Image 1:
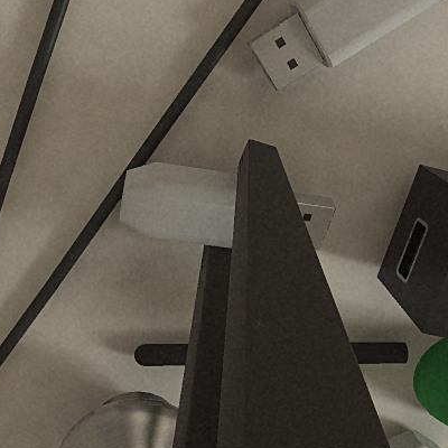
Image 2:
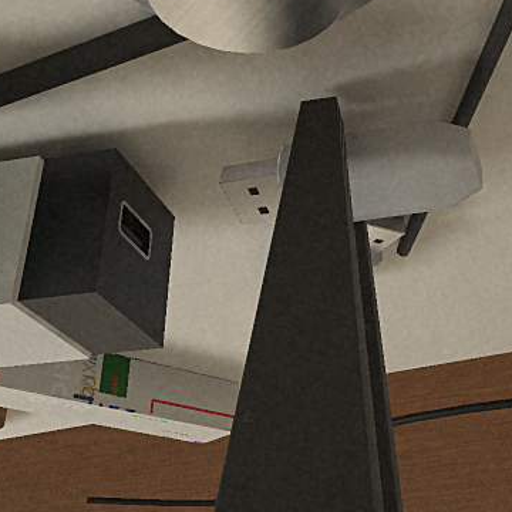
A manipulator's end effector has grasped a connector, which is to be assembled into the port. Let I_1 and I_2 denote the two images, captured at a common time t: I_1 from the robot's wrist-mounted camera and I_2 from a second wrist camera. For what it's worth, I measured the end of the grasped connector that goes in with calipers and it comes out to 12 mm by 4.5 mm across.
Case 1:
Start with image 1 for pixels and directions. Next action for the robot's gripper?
Tilt the connector's rear end 5 degrees toward the top of the picture, pivoting on its tip. Twist it 16 degrees anticlockwise, as seen from its rear end. Shift the connector 1.2 mm toward the bottom of the picture and 4.4 mm toward the viewer. Then slide it straight in.
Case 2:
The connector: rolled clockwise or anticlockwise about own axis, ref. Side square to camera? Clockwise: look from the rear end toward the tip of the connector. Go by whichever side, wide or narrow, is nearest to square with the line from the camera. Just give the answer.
clockwise
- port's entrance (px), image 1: (411, 250)
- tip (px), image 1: (325, 224)
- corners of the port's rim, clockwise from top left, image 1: (417, 220), (426, 228), (406, 280), (397, 270)
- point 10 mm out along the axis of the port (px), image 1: (370, 240)
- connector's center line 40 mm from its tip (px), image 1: (151, 199)
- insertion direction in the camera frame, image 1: [0.97, 0.22, 0.14]
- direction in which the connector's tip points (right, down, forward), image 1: [0.98, 0.14, 0.14]
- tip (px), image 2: (232, 196)
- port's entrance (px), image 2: (135, 230)
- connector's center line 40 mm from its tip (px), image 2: (441, 164)
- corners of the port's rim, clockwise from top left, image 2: (123, 203), (150, 232), (147, 257), (119, 229)
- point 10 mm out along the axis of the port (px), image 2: (184, 224)
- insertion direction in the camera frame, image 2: [-0.96, 0.15, 0.22]
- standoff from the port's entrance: 19.3 mm
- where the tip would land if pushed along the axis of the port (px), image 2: (138, 209)
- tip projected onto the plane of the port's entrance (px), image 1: (404, 242)
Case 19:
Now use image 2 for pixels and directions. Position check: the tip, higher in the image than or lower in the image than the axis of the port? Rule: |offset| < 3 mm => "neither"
higher
